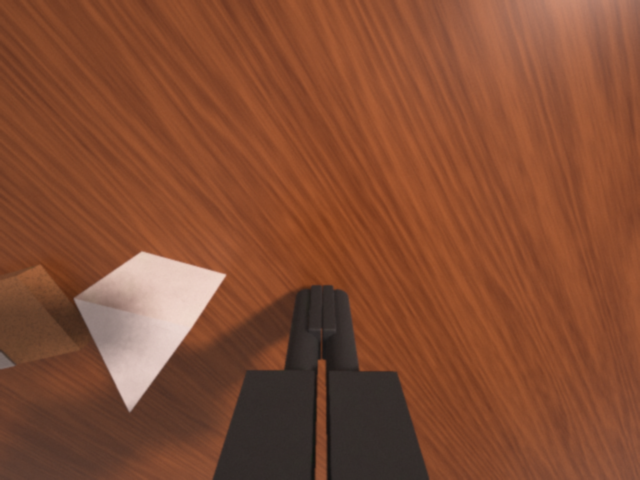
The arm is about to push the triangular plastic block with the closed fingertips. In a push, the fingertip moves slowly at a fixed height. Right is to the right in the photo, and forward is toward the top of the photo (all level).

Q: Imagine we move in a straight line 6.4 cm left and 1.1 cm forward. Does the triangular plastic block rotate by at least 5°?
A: Yes

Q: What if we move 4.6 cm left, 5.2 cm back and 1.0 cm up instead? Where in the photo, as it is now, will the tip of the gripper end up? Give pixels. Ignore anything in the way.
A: (245, 380)

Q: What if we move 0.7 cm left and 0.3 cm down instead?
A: (309, 294)

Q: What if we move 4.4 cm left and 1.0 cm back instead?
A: (244, 311)
